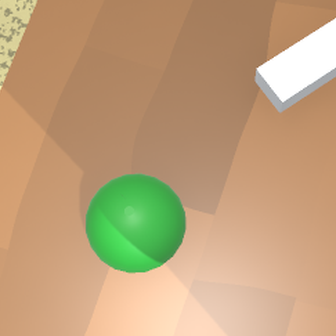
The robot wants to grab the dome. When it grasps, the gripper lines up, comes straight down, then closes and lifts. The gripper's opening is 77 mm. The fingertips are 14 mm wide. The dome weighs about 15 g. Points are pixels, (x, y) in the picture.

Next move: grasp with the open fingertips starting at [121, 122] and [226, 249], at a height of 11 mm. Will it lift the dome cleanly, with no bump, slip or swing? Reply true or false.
false
